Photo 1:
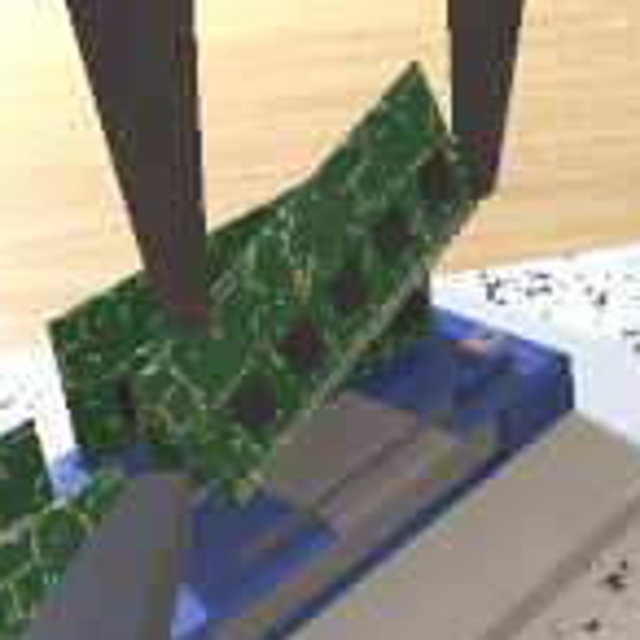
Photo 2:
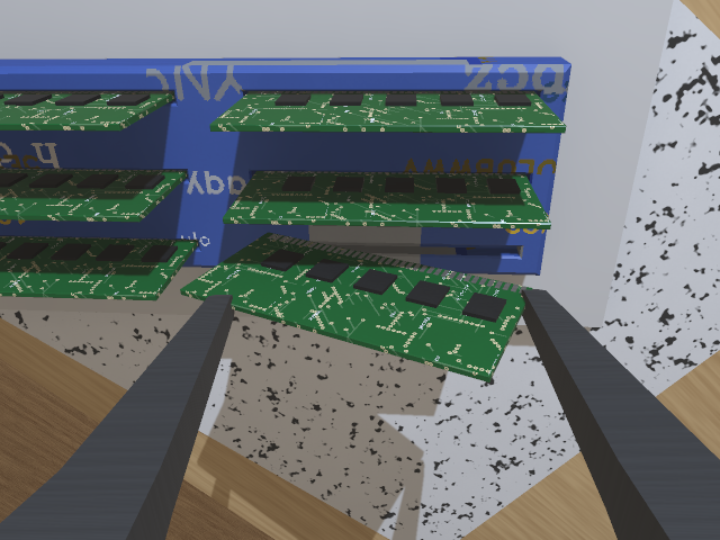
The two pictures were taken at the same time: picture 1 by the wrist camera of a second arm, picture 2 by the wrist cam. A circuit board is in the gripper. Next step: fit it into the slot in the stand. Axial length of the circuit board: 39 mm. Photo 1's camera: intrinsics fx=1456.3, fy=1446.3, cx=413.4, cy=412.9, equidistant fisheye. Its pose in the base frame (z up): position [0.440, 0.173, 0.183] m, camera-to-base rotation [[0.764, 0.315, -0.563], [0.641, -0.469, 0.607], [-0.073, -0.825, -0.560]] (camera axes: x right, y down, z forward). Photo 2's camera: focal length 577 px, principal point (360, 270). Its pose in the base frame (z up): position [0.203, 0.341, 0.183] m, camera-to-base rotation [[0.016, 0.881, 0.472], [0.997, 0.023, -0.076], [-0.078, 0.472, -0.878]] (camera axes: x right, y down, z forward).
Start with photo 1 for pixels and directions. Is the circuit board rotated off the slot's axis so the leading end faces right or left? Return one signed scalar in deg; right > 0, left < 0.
16
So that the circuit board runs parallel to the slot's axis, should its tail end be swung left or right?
Right
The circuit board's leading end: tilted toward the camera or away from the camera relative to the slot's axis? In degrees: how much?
Away, 16°
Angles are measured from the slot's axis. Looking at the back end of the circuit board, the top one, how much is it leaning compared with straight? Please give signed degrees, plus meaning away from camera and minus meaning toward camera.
-16°
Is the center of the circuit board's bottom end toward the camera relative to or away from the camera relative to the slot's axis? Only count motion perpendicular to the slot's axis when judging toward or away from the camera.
Away
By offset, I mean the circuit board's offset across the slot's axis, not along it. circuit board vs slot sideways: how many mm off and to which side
4.0 mm, left
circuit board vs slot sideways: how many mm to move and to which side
4.0 mm, right
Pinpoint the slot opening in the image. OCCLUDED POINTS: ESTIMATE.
(391, 445)
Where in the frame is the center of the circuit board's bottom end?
(360, 352)
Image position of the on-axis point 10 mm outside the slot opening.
(387, 402)
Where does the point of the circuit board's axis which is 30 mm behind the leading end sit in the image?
(301, 245)
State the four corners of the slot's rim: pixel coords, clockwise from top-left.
(235, 552), (511, 350), (524, 355), (248, 559)
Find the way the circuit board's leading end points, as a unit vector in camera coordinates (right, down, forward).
[0.31, 0.58, 0.75]
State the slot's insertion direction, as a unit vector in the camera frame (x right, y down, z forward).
[0.07, 0.83, 0.56]
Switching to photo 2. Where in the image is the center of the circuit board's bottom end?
(387, 259)
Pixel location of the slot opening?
(387, 249)
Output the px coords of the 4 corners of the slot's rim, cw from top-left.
(258, 242), (520, 247), (519, 257), (259, 251)
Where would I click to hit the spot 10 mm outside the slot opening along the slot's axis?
(386, 264)
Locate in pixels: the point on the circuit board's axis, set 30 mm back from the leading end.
(334, 312)
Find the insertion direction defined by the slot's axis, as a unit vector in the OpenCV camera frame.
[0.08, -0.47, 0.88]
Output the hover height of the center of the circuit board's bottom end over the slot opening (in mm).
18.7 mm
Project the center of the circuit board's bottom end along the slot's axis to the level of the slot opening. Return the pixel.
(389, 231)
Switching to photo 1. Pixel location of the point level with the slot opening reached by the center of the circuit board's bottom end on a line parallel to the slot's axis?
(369, 433)
